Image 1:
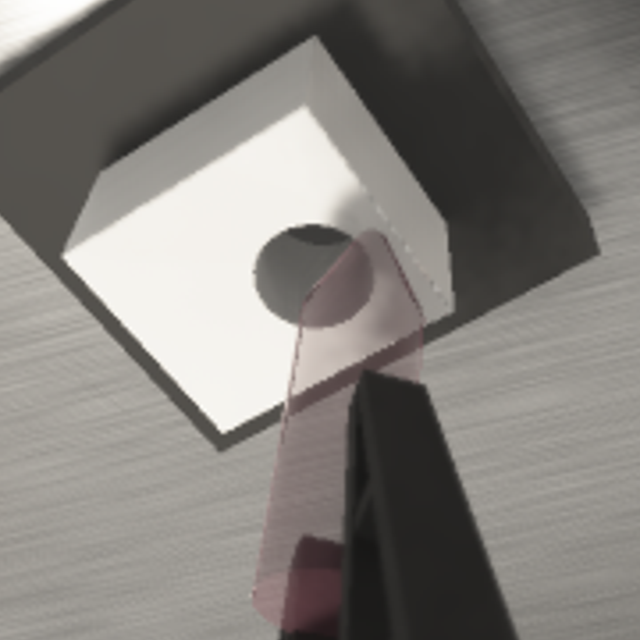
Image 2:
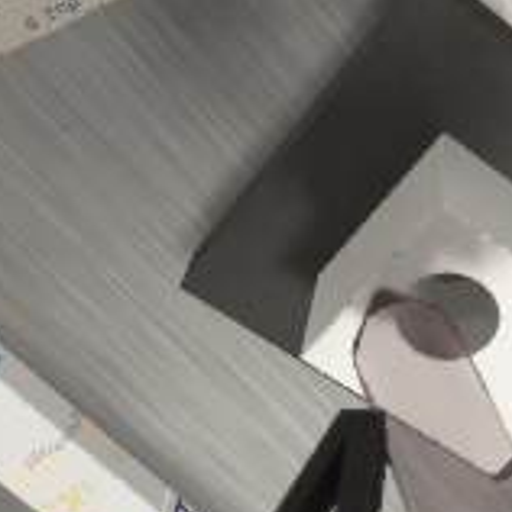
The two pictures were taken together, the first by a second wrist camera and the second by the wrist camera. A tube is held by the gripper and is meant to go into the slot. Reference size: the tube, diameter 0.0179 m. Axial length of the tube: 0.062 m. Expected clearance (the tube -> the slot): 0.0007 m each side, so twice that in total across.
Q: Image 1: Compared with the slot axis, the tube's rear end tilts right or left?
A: left

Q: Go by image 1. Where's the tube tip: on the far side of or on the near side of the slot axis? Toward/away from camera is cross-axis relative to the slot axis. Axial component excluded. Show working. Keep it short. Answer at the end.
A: Image 1: tip at (372, 239), slot at (313, 277)
Image 2: tip at (383, 297), slot at (447, 317)
Let g be the gap along the axis, d the offset away from image 1's camera, and s the offset to the right in image 1
s ≈ 8.8 mm
In image 1 it looks -6.7 mm out along the axis: 0.52 g + 0.86 d - 0.04 s = -6.7
In image 2 it looks -3.3 mm out along the axis: 0.55 g - 0.22 d - 0.8 s = -3.3
Solving: g = 3.1 mm, d = -9.3 mm
So: near side

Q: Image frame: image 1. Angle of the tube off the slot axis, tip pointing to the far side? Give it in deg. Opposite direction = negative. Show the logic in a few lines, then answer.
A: Tip at (372, 239)
50 mm back along its center line: (337, 519)
If it were straight, that would be at (368, 446)
The difference has a component of 85.7 px to the far side
At about 6.26 px/mm, that's 85.7 / 6.26 = 13.7 mm
Its rear end leans asin(13.7 / 50) = 16° that way, so its tip points to the near side
So: -16

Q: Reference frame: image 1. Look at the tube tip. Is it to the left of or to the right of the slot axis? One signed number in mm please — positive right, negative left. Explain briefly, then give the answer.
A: Tip at (372, 239), slot at (313, 277)
Gap along the axis ≈ 3.0 mm
Pushed straight in, it lands at (372, 230)
Its miss has a component of 55.7 px right
Scale that way ≈ 6.34 px/mm
Offset = 55.7 / 6.34 = 8.8 mm
So: +8.8
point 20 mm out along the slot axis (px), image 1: (306, 348)
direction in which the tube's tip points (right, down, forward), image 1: [0.08, -0.75, 0.65]
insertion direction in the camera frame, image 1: [0.00, -0.55, 0.83]
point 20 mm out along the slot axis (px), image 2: (445, 383)
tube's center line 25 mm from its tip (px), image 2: (418, 378)
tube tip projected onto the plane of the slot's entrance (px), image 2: (385, 288)
